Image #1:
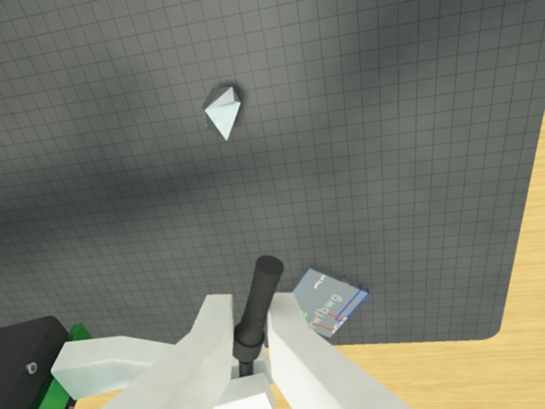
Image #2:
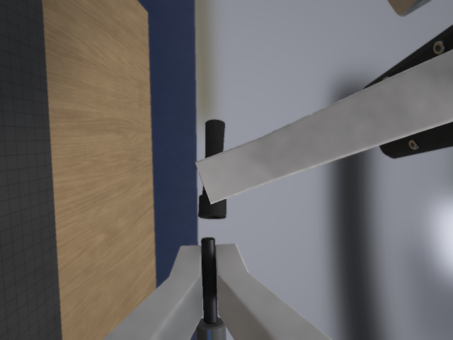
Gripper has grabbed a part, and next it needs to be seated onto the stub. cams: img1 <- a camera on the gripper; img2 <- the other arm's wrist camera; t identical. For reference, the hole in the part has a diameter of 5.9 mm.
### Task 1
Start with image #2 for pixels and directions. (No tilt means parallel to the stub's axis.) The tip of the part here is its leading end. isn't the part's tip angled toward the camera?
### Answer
yes

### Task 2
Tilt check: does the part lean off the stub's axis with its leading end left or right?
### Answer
left

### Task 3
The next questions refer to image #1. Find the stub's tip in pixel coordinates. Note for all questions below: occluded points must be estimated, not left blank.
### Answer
(245, 359)

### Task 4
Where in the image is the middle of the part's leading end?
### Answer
(244, 348)

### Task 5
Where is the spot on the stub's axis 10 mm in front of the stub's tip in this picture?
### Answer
(245, 340)

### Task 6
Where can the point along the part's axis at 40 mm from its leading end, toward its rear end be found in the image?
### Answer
(270, 265)

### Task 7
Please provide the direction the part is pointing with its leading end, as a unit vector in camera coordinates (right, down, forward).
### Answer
[-0.21, 0.82, 0.53]

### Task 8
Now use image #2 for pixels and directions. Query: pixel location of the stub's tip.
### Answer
(208, 237)

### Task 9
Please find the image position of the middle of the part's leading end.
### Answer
(212, 217)

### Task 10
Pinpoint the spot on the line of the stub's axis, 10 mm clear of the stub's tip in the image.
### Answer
(207, 212)

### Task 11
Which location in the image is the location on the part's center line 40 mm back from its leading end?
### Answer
(215, 124)

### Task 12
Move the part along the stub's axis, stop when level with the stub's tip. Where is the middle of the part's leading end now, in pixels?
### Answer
(212, 237)

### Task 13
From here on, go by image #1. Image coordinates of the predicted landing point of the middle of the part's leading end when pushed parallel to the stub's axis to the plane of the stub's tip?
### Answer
(245, 363)

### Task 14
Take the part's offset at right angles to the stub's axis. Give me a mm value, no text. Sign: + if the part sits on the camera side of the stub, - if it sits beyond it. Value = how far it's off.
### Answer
2

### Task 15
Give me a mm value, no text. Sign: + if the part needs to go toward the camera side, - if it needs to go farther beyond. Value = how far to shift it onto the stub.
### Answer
-2

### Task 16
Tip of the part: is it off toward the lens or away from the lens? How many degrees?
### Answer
Away from the lens, 4.4°

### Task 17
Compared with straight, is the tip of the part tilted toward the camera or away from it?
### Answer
The tip is tilted 4.4° away from the camera.

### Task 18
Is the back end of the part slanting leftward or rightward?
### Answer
It slants rightward.

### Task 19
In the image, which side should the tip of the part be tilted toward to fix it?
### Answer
Right
